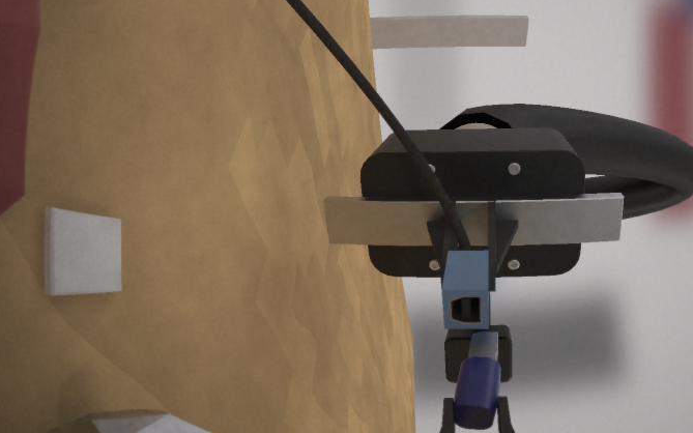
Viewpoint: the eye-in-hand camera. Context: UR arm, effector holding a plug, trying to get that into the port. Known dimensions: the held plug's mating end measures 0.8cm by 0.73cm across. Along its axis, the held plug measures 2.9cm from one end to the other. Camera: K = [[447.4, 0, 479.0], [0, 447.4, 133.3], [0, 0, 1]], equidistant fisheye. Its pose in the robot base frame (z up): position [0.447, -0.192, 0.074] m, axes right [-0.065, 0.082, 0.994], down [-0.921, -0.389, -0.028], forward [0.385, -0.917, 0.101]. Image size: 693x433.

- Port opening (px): (465, 310)
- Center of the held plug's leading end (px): (485, 341)
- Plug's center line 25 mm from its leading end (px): (475, 405)
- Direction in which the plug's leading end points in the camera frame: [0.11, -0.24, 0.97]

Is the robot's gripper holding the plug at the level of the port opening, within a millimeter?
Yes
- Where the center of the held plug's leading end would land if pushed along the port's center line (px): (485, 340)
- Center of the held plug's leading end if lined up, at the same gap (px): (465, 311)

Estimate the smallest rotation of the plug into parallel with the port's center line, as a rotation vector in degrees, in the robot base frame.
[4, 3, -1]

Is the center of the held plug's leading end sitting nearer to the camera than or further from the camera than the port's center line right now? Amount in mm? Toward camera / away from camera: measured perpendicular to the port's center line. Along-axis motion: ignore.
Further, 11 mm

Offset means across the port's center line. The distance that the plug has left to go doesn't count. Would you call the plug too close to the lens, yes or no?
No

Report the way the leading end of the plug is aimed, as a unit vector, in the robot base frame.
[0.58, -0.78, 0.21]

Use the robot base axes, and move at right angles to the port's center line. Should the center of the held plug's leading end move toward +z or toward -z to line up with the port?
-z

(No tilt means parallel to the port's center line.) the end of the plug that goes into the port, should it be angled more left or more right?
left

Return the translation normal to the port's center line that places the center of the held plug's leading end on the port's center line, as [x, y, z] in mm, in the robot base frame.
[9.3, 5.8, -5.4]

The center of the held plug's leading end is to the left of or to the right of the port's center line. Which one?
Right

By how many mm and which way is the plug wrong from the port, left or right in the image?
6 mm right
